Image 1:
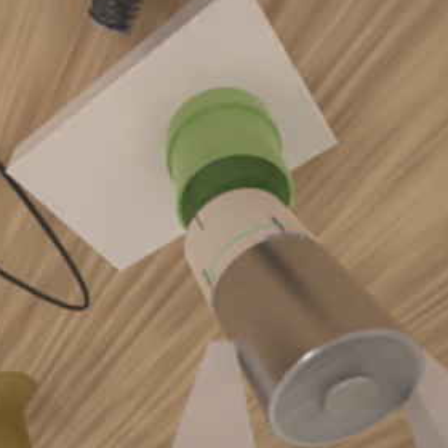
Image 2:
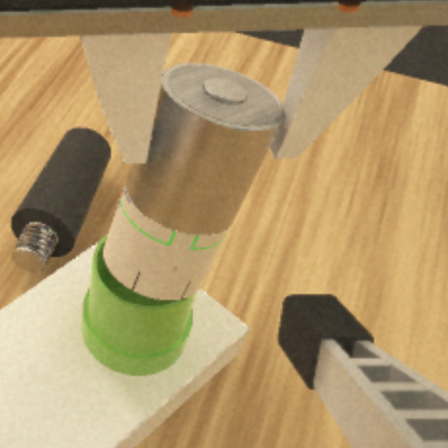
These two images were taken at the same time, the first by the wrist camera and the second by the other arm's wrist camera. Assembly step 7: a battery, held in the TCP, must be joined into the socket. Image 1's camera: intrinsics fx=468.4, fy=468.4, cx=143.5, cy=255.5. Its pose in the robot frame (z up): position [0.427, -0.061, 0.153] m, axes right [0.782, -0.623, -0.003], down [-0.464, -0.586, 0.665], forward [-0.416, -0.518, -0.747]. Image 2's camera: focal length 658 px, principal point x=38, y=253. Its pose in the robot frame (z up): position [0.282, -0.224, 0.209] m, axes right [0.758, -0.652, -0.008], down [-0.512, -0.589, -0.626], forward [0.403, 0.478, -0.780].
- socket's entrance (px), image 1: x=234, y=203
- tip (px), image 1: x=236, y=237
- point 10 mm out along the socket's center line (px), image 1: x=239, y=223
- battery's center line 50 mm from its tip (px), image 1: x=319, y=354
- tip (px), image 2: x=153, y=263
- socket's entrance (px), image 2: x=146, y=264
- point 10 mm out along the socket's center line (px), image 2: x=150, y=245
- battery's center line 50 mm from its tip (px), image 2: x=208, y=129
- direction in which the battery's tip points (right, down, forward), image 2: [-0.18, 0.73, 0.66]
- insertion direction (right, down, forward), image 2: [0.01, 0.63, 0.78]
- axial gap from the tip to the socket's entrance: 9 mm
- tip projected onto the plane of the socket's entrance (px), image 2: x=149, y=279
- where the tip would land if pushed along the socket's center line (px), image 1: x=232, y=219
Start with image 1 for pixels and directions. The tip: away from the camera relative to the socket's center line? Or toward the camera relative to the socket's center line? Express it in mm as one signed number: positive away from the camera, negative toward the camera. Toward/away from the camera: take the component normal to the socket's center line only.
6
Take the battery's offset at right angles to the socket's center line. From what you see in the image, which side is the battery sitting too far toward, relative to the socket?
The left
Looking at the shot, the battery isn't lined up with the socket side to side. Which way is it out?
Left
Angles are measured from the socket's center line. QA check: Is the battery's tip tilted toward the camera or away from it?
The tip is tilted 5° away from the camera.
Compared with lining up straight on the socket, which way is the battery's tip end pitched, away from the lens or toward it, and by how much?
Away from the lens, 5°
